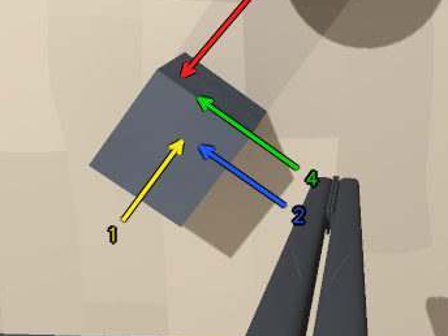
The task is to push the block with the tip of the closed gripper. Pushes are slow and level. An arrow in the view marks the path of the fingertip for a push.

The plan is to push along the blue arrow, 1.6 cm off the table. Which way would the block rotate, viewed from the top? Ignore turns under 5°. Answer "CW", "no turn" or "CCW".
no turn
